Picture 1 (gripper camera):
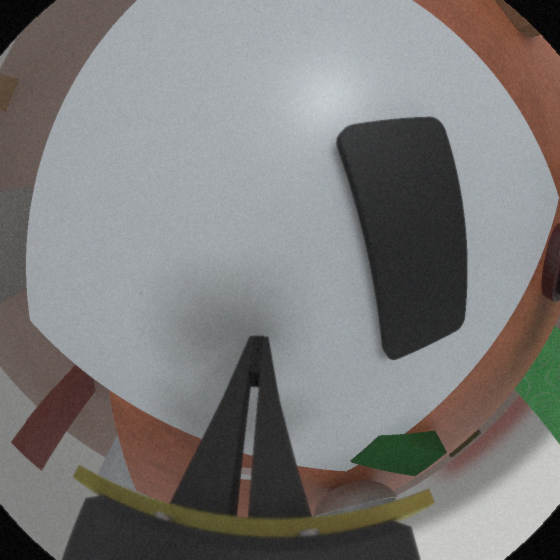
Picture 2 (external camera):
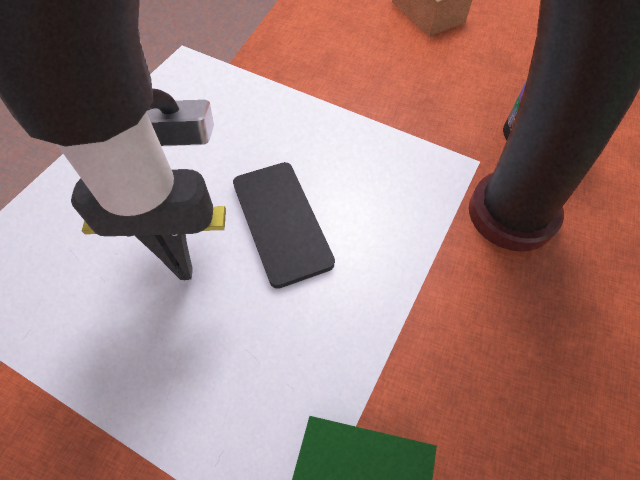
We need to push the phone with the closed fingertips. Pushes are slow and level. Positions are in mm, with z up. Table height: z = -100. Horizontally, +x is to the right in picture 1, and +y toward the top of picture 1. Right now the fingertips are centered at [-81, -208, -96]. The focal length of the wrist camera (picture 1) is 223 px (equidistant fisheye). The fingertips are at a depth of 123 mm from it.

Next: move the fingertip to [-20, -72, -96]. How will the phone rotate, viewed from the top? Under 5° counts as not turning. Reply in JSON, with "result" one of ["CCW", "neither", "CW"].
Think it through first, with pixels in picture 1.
The push goes from [259, 342] to [379, 96].
In picture 1, it goes mostly up.
The center of mass is at [422, 245].
The push's line passes left of the center of mass.
Pushing up, left of the center of mass, turns it clockwise.
Answer: {"result": "CW"}
